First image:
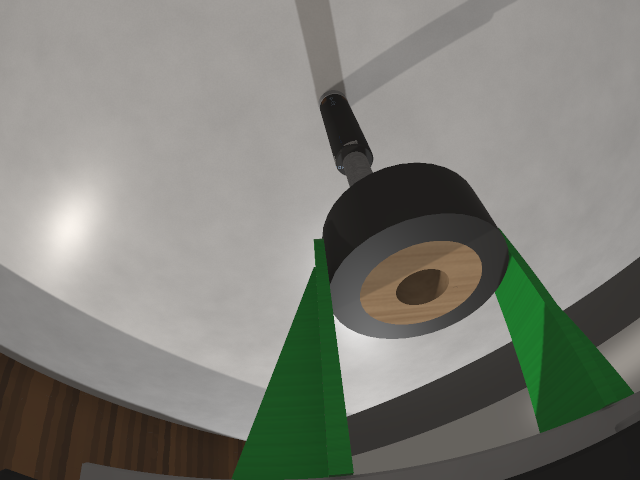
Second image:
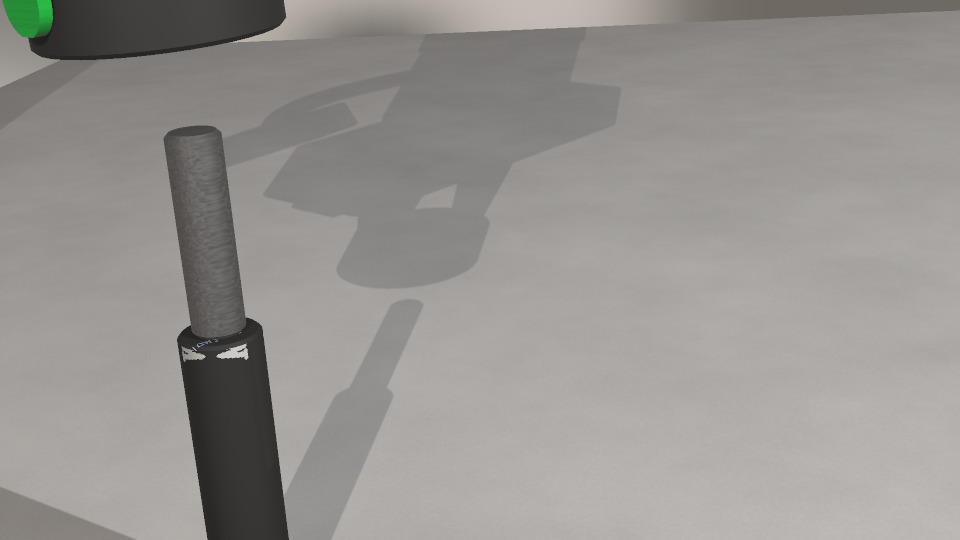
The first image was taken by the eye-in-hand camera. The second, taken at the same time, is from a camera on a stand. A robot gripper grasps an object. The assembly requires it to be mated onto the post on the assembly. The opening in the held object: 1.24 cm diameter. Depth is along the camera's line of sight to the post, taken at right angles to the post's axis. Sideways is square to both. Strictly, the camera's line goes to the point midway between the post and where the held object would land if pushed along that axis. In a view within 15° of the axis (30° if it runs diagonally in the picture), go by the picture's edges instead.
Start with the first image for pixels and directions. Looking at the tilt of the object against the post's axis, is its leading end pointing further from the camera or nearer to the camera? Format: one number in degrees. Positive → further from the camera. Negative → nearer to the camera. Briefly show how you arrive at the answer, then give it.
If it were straight, the object would be seen about 46° from end-on
It's seen about 44° from end-on
Its tail end leans 46 - 44 = 2° nearer to the camera, so its leading end points further from the camera
Answer: 2
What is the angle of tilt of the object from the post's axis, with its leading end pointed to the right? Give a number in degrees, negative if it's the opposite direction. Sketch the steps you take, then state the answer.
Leading end at (403, 231)
10 mm back along its center line: (413, 259)
If it were straight, that would be at (414, 259)
The difference has a component of 1.1 px to the left
At about 4.16 px/mm, that's 1.1 / 4.16 = 0.3 mm
Its tail end leans asin(0.3 / 10) = 2° that way, so its leading end points to the right
Answer: 2
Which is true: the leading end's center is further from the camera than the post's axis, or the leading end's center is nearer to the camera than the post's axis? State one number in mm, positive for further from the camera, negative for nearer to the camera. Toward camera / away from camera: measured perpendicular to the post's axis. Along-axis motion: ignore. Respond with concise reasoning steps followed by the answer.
The first image: leading end at (403, 231), post at (376, 222)
The second image: leading end at (162, 35), post at (191, 130)
Let g be the gap along the axis, d the offset away from the first image's camera, and s the offset to the right in the first image
s ≈ 6.1 mm
In the first image it looks 4.4 mm out along the axis: 0.69 g + 0.72 d - 0.03 s = 4.4
In the second image it looks 16.3 mm out along the axis: 0.98 g - 0.12 d + 0.17 s = 16.3
Solving: g = 14.6 mm, d = -7.7 mm
Answer: -7.7
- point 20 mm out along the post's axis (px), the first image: (393, 272)
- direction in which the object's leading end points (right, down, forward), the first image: [-0.07, -0.67, 0.74]
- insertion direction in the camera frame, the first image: [-0.11, -0.69, 0.72]
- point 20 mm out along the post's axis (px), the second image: (175, 8)
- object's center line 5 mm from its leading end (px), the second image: (156, 5)
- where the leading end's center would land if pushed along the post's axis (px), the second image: (174, 121)
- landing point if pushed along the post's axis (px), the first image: (388, 197)
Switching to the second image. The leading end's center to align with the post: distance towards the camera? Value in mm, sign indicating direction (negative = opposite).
9.4
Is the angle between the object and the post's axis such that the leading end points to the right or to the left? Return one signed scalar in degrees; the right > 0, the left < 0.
2
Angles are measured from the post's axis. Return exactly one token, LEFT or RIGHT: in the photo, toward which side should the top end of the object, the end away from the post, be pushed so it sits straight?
RIGHT
